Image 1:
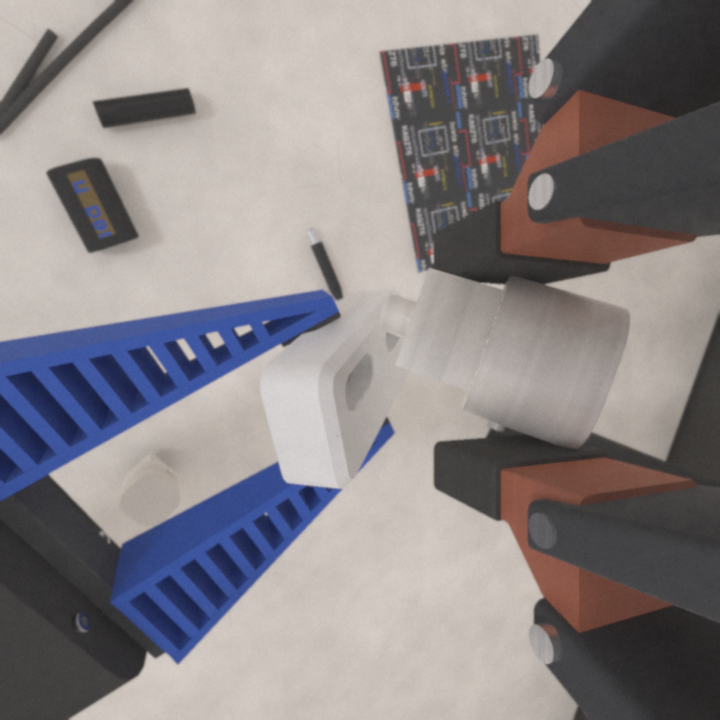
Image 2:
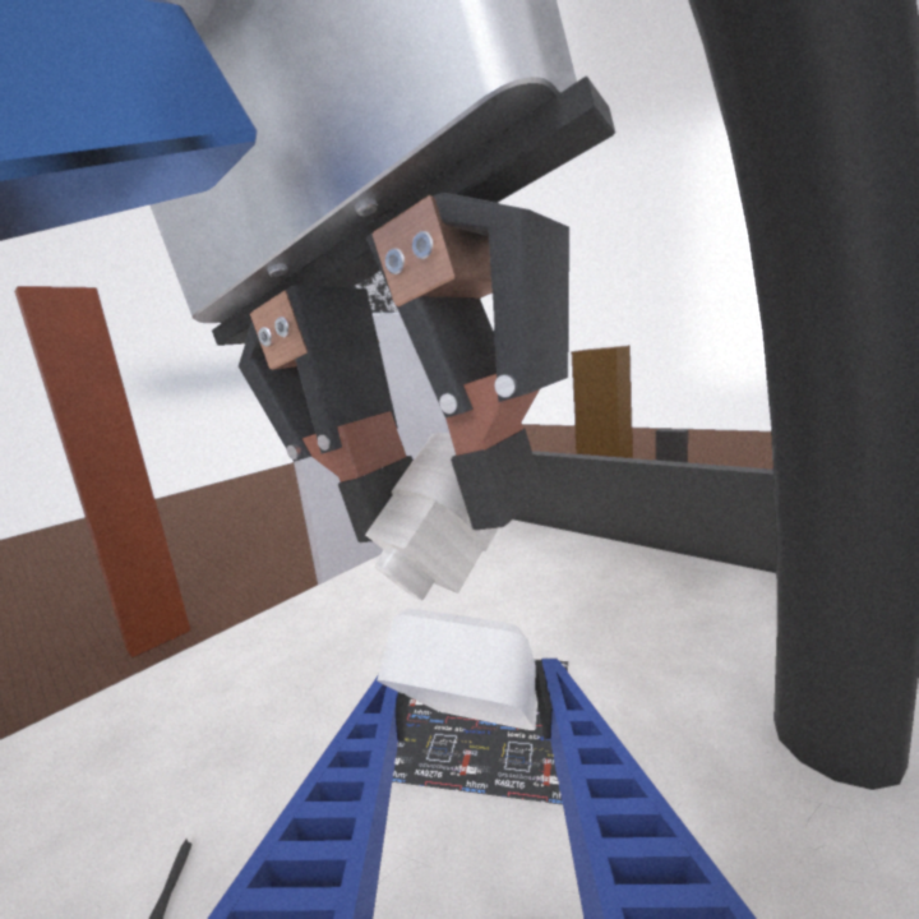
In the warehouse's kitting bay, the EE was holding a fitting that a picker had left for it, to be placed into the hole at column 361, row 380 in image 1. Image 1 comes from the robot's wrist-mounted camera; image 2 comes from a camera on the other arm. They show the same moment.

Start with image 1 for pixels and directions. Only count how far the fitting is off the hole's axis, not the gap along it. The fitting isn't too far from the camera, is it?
No, it isn't.

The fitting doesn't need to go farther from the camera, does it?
Yes, it does.

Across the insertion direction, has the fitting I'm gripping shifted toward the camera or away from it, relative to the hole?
It has shifted toward the camera.

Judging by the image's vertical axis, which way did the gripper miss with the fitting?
Up

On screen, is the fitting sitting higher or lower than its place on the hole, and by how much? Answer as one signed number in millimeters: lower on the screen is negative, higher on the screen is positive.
+15.2 mm

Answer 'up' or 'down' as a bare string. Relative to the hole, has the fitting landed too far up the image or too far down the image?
up

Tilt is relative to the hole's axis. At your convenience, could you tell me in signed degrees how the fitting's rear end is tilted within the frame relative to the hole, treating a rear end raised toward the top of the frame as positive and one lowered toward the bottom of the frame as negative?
-19°

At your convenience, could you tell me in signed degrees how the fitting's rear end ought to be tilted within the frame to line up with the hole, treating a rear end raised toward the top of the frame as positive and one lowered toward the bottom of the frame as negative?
+19°

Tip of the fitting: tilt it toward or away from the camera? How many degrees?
Away, 7°

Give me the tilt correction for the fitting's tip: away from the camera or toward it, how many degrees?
Away from the camera, 7°

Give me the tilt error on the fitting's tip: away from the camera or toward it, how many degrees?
Toward the camera, 7°
